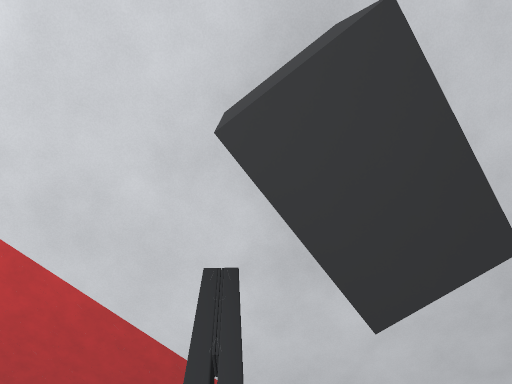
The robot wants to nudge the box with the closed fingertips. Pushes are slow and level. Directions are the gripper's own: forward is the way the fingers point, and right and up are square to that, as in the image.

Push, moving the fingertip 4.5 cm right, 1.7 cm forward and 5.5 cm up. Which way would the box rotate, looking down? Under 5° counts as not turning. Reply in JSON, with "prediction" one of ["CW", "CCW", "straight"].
{"prediction": "CW"}

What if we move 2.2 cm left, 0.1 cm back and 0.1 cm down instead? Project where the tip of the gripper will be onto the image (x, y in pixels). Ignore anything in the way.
[172, 284]

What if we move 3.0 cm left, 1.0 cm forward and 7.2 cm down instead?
[178, 342]

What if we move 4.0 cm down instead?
[225, 329]

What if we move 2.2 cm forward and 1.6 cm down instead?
[225, 264]

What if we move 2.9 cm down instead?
[224, 317]

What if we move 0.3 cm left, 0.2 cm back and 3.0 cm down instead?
[219, 322]

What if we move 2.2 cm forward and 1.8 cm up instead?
[222, 216]

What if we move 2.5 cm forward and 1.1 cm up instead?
[223, 223]
